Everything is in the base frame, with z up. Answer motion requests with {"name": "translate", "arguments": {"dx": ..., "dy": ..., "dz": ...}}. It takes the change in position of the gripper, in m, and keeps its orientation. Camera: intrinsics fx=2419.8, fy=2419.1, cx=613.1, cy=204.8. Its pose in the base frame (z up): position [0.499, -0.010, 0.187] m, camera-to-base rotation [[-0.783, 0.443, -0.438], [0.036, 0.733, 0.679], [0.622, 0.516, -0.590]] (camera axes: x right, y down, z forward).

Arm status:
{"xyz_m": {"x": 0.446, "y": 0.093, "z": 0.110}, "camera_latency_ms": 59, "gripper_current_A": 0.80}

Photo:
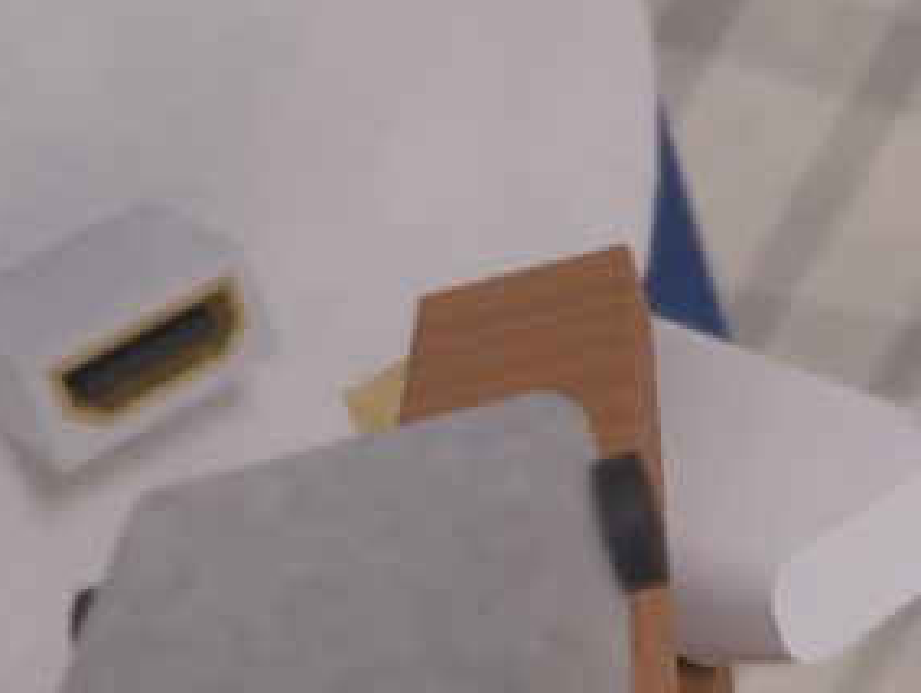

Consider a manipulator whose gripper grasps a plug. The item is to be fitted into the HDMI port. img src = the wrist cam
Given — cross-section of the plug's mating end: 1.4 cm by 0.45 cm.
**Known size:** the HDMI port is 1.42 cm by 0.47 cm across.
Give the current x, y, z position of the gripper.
{"x": 0.446, "y": 0.093, "z": 0.110}
